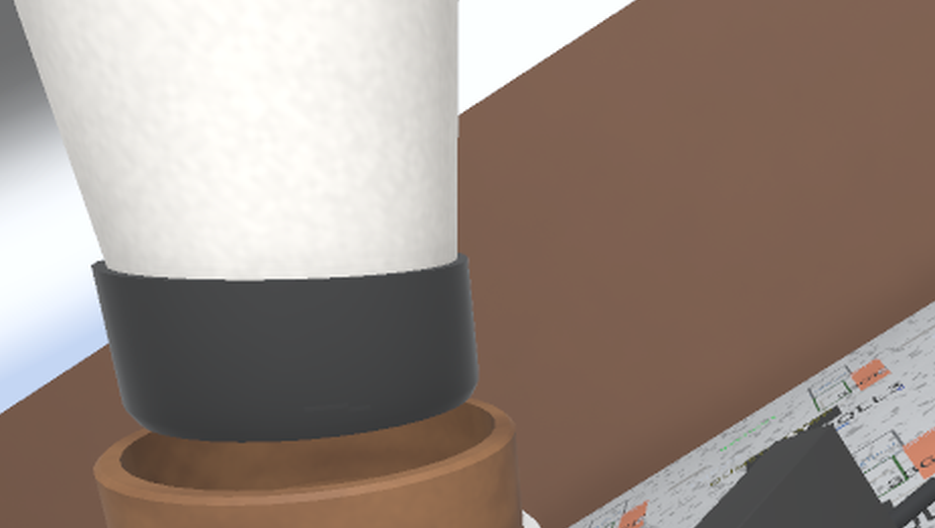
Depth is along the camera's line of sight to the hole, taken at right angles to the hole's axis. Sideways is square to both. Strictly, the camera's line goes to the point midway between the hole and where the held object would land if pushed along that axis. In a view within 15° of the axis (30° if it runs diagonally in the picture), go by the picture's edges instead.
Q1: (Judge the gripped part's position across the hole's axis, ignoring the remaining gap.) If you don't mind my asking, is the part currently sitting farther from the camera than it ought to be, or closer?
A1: farther

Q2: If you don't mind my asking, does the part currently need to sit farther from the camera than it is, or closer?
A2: closer
